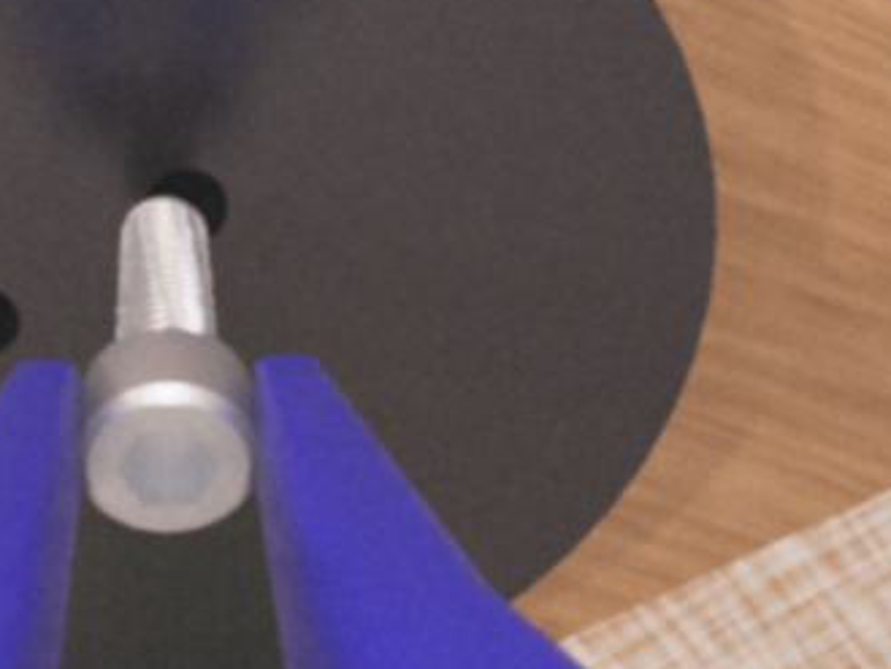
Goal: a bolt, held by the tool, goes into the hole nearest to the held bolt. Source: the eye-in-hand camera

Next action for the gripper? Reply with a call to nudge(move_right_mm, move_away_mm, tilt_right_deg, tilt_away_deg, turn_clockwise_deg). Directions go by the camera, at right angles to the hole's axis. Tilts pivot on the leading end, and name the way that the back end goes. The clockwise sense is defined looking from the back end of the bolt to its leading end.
nudge(3.5, 1.0, 1, -3, 0)
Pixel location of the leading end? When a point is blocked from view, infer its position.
[164, 234]
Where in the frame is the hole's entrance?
[186, 207]
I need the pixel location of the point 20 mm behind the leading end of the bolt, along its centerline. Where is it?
[165, 311]
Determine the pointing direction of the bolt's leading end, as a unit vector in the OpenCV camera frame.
[-0.03, -0.43, 0.90]
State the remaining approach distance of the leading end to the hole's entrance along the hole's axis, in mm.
10.5 mm
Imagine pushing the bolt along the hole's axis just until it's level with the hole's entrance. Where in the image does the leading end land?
[162, 203]
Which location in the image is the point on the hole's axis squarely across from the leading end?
[190, 238]
